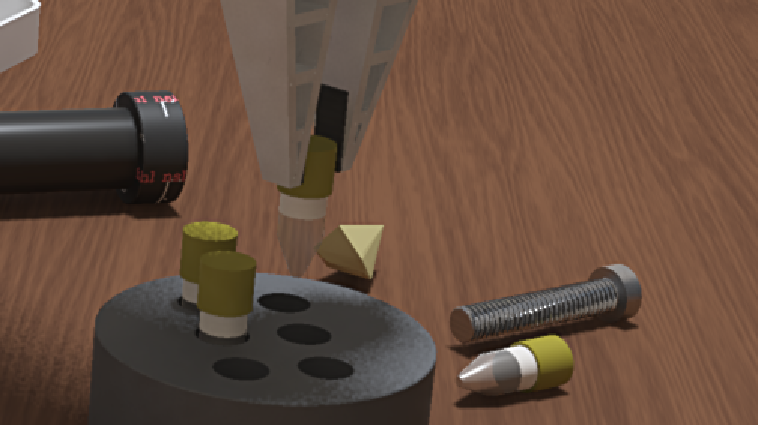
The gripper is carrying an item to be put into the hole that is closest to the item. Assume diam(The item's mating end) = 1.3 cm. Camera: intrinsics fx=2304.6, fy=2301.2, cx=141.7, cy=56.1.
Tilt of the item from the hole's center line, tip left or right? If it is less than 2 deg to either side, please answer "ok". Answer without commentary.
ok
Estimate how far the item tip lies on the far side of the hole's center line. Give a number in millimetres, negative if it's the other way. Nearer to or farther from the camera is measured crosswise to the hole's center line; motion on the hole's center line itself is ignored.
+2.3
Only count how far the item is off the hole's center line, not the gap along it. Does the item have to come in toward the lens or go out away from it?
in
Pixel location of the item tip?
[296, 276]
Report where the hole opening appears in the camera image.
[304, 334]
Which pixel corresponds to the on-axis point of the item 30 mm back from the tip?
[305, 174]
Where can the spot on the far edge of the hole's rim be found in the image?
[305, 324]
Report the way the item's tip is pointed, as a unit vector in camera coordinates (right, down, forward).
[-0.07, 0.96, 0.27]
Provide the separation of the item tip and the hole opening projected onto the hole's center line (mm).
16.3 mm
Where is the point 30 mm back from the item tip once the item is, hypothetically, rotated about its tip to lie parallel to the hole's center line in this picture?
[305, 174]
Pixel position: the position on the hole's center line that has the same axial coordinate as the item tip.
[309, 280]
